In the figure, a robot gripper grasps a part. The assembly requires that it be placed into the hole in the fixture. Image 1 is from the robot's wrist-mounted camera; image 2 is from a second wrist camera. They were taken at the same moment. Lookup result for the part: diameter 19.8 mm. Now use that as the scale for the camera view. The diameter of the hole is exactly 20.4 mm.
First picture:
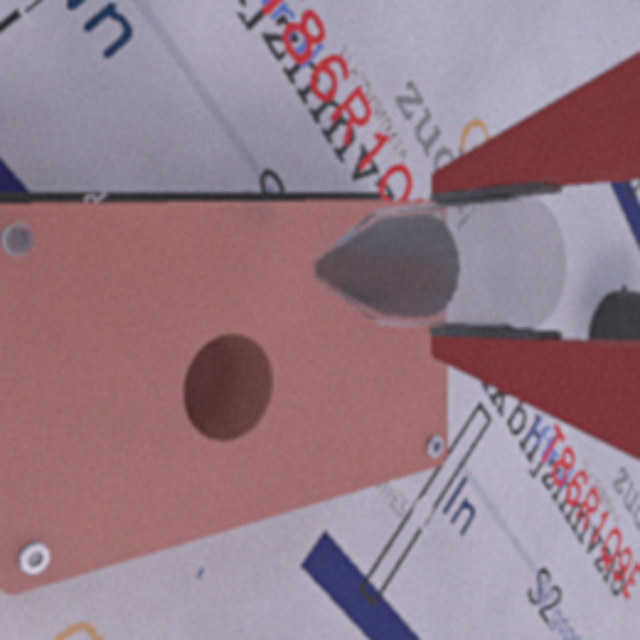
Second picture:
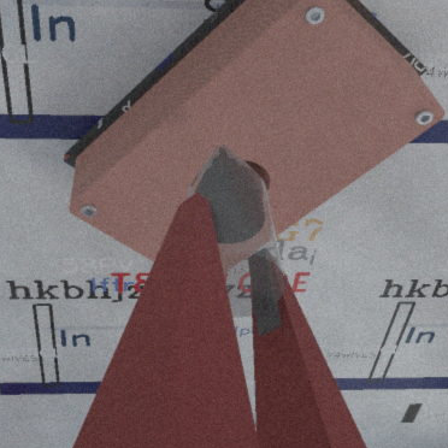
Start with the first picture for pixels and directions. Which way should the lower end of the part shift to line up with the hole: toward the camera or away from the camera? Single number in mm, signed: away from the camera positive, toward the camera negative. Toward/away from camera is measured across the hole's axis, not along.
-7.5

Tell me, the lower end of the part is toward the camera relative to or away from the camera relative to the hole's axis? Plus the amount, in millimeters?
Away, 7.5 mm

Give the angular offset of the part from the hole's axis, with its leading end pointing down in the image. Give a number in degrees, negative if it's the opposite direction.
3.6

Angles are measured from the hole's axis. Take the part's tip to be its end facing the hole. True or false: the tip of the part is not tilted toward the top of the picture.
True

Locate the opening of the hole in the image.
x=229, y=387

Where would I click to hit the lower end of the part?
x=320, y=269

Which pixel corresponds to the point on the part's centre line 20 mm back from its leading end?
x=398, y=266

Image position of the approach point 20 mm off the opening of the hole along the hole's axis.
x=297, y=403

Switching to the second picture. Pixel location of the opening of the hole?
x=238, y=184

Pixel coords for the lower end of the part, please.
x=222, y=151

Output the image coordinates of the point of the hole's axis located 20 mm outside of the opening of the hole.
x=247, y=233

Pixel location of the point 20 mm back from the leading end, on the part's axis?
x=228, y=200

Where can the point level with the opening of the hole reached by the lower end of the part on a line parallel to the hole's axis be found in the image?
x=217, y=124

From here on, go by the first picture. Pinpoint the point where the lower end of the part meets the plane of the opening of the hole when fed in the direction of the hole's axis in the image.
x=280, y=266

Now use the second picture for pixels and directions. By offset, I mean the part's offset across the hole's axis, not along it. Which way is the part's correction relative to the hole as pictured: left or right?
Right

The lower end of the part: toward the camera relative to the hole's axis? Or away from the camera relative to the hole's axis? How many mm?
Toward, 25.1 mm

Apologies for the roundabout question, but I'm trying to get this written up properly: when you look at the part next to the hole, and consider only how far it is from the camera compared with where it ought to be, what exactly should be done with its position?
Move it farther from the camera
